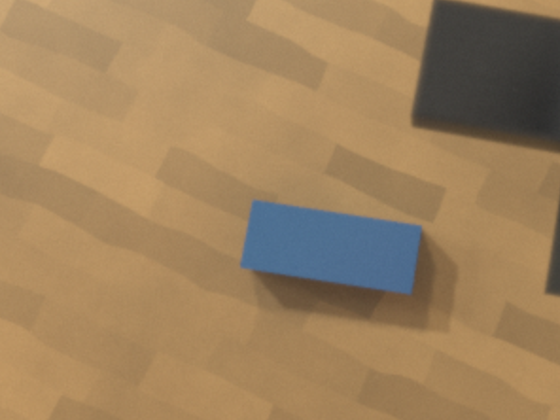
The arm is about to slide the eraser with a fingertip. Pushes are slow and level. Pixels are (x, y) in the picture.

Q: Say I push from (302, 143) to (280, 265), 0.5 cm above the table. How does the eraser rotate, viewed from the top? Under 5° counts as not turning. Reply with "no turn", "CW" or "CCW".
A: CCW
